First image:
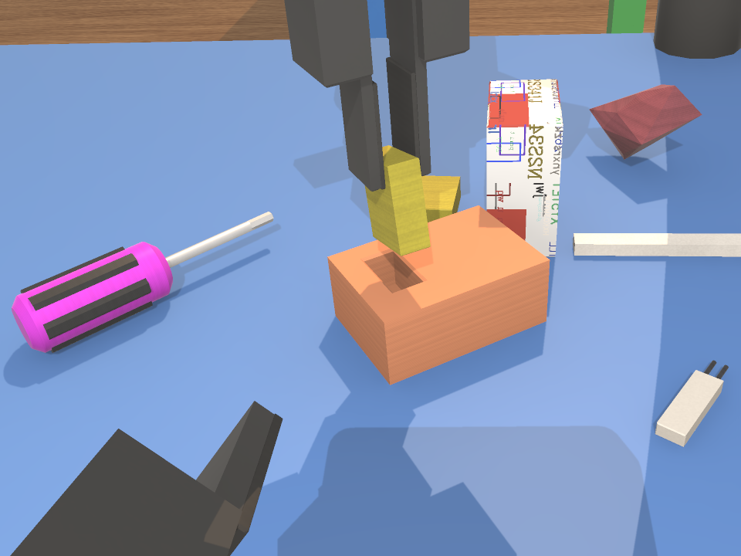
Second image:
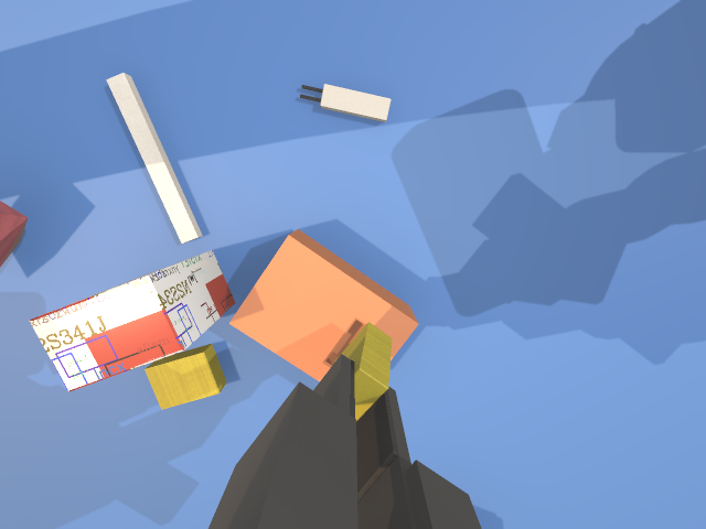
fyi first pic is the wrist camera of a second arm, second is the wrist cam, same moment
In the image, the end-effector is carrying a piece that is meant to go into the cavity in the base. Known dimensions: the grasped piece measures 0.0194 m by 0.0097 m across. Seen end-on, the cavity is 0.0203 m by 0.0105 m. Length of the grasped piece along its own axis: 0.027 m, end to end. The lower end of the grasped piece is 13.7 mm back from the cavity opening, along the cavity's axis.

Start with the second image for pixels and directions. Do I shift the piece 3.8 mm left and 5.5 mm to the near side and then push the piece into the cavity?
No. That move goes the wrong way. Tilt the piece's back end 8° right and 8° to the near side, pivoting on its leading end. Move the piece 3.8 mm left and 5.5 mm to the far side. Then guide it straight in.
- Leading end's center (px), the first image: [401, 242]
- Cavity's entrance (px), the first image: [393, 269]
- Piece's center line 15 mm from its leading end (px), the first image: [394, 194]
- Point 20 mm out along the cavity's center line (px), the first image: [388, 214]
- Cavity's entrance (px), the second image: [352, 349]
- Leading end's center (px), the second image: [363, 349]
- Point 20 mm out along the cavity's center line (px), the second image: [352, 373]
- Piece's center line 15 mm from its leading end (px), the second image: [357, 375]
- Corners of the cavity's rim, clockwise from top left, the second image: [356, 320], [379, 335], [348, 377], [325, 362]
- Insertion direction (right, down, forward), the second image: [0.00, -0.18, 0.98]
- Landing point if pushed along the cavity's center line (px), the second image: [362, 334]
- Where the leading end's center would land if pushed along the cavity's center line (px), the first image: [403, 279]
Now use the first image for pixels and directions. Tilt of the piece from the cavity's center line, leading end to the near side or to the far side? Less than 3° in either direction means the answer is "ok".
Near side
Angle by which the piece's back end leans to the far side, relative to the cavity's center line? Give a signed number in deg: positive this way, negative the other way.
11
